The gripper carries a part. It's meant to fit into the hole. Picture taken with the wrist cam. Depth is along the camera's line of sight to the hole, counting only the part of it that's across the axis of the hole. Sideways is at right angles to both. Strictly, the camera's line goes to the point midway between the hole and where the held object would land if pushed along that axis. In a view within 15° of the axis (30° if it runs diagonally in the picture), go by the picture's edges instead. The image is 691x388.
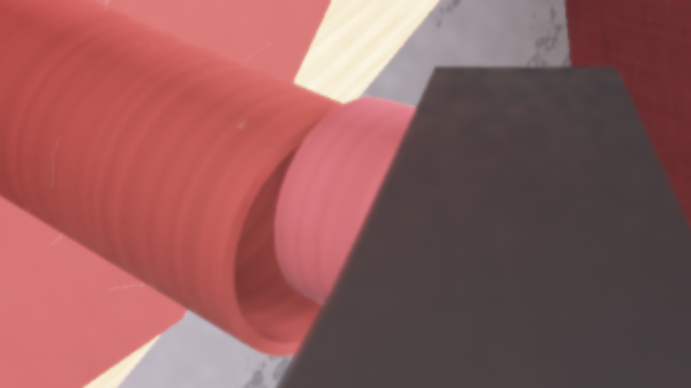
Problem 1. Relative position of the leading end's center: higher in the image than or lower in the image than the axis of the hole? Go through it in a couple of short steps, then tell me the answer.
Leading end at (348, 197), hole at (323, 233)
Gap along the axis ≈ 1.0 mm
Pushed straight in, it lands at (341, 194)
Its miss has a component of 43.3 px up in the image
Scale that way ≈ 10.02 px/mm
Offset = 43.3 / 10.02 = 4.3 mm
Answer: Higher

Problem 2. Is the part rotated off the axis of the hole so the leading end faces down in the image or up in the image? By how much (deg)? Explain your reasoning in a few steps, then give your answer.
Leading end at (348, 197)
10 mm back along its center line: (425, 225)
If it were straight, that would be at (420, 231)
The difference has a component of 7.2 px up in the image
At about 10.43 px/mm, that's 7.2 / 10.43 = 0.7 mm
Its back end leans asin(0.7 / 10) = 4° that way, so its leading end points down in the image
Answer: Down, 4 degrees

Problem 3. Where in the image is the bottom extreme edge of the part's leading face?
(305, 296)

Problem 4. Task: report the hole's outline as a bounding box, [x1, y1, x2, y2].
[233, 124, 402, 342]

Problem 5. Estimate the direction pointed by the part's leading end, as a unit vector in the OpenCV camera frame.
[-0.83, -0.19, 0.53]
